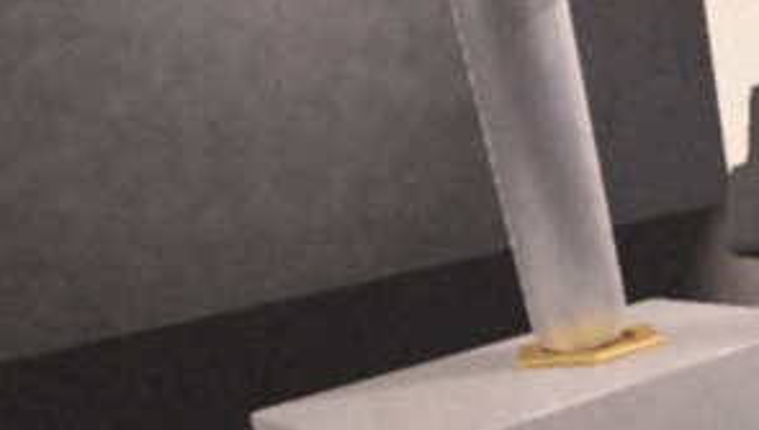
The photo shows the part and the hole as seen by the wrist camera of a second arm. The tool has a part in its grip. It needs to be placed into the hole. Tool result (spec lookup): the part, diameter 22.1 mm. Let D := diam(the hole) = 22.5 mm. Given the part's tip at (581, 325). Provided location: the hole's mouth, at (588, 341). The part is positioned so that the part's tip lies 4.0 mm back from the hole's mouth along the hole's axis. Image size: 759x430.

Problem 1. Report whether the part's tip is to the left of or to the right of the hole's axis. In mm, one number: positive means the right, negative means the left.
-1
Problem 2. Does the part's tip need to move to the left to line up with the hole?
No
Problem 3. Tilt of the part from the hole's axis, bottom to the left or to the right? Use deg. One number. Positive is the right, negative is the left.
+2
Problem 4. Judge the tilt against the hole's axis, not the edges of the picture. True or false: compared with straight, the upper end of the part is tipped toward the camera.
True
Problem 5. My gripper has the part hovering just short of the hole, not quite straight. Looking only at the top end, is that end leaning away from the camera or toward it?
Toward the camera.
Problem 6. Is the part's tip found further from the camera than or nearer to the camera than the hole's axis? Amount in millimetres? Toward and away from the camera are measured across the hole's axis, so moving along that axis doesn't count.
Can't tell exactly from this view: somewhere between 9 mm nearer and 4 mm further. I'd look again from closer, or from another side.
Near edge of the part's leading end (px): (586, 349)
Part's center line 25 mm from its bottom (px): (560, 229)
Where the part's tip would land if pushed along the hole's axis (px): (584, 341)
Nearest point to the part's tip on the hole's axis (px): (585, 325)
